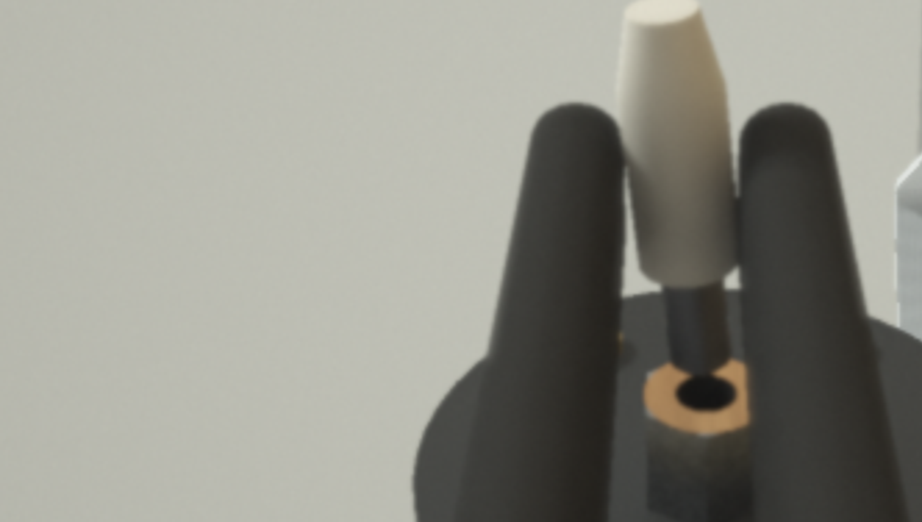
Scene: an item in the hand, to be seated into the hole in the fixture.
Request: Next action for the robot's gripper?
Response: Swing the item's back end 6 deg to the right, pivoting on its tip. Shift the item 3.7 mm further from the camera. Then push it straight in.
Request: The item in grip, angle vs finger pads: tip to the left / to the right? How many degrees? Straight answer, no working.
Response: Right, 6 deg
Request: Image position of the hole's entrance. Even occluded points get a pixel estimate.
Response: (706,393)
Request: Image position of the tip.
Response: (701,363)
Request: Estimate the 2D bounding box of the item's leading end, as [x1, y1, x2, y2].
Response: [680, 350, 723, 376]
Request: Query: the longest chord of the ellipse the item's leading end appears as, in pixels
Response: 43 px
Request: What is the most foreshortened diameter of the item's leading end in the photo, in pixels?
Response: 26 px
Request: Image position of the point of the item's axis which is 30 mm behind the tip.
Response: (667,55)
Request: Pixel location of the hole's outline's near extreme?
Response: (706,413)
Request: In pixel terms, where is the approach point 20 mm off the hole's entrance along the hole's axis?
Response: (708,206)
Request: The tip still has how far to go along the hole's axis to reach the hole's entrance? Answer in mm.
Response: 6.1 mm
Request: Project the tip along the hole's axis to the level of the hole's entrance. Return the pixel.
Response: (701,418)
